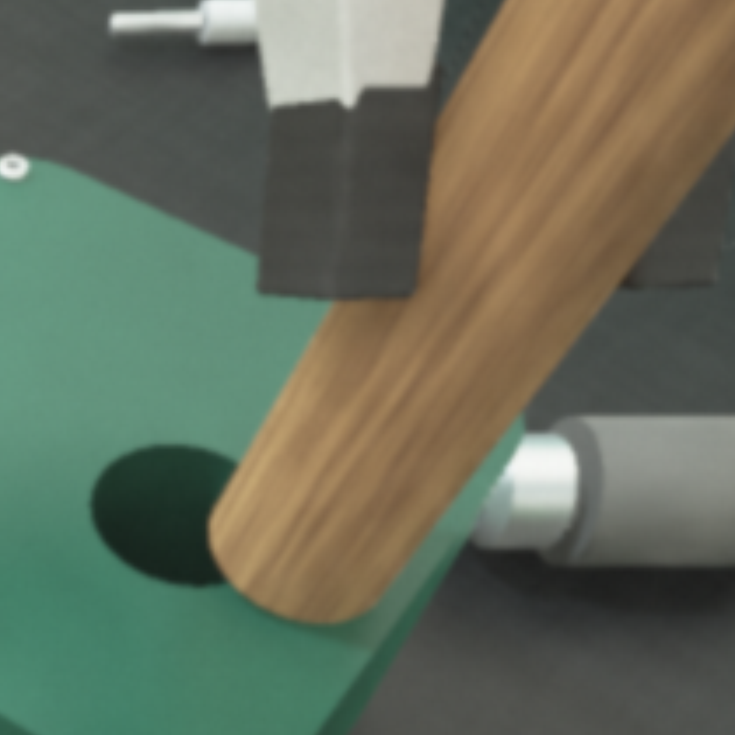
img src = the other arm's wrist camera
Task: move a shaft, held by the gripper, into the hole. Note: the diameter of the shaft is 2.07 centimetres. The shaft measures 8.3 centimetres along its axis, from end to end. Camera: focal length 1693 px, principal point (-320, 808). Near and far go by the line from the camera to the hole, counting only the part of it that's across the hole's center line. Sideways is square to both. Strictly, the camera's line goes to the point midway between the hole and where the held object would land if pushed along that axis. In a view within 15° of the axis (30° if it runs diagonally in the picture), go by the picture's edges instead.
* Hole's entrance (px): (184, 513)
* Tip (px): (299, 548)
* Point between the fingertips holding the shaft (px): (481, 290)
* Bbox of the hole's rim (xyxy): [90, 444, 279, 587]
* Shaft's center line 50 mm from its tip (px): (535, 190)
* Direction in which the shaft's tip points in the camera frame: [-0.10, 0.49, 0.86]
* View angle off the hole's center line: 43.7°
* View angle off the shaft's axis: 45.6°
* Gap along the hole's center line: 1 mm
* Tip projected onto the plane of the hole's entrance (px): (296, 555)
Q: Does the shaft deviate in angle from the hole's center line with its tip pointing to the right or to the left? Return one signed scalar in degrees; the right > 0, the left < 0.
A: -6.0
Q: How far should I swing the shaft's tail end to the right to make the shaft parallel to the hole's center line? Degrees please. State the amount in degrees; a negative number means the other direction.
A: -6.0
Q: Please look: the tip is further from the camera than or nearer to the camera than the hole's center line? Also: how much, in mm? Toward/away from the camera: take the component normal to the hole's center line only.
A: 0 mm
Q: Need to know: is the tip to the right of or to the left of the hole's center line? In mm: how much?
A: Right, 13 mm
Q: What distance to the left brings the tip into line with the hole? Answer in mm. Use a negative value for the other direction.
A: 13
